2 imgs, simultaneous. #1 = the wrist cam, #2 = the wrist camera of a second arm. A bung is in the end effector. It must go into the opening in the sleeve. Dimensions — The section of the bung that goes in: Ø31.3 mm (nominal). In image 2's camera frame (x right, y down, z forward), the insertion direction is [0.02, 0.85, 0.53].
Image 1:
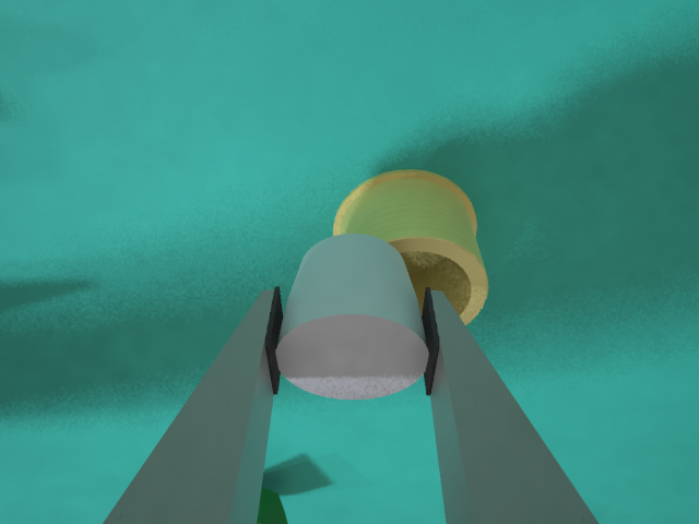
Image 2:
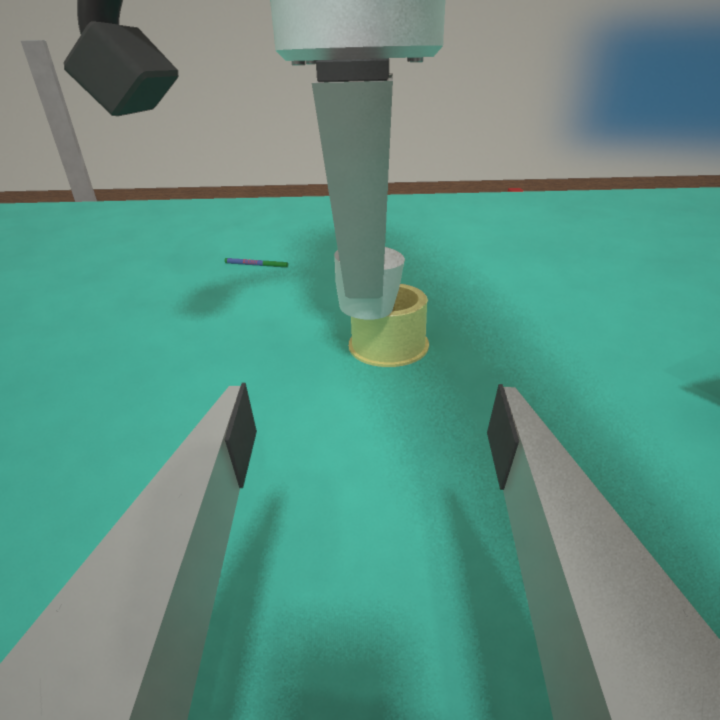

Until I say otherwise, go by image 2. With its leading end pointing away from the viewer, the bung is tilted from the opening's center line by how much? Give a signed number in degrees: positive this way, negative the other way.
0

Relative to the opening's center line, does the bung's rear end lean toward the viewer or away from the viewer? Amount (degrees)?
0°

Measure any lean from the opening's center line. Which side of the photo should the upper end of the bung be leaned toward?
The left.

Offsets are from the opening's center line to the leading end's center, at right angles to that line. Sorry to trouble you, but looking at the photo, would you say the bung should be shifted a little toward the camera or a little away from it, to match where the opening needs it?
away

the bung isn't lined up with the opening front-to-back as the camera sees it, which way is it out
forward, toward the camera
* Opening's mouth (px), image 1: (412, 296)
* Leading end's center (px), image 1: (352, 272)
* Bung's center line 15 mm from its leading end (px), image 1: (352, 319)
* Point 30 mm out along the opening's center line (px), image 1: (424, 389)
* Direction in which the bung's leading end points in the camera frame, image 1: [0.01, -0.72, 0.70]
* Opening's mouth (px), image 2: (388, 298)
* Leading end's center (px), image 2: (366, 307)
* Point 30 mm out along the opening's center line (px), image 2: (388, 243)
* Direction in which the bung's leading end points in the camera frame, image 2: [-0.07, 0.84, 0.54]
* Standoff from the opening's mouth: 3 mm
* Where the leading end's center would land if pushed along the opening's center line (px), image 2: (366, 311)
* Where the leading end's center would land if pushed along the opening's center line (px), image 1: (352, 265)

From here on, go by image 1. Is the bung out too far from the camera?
No
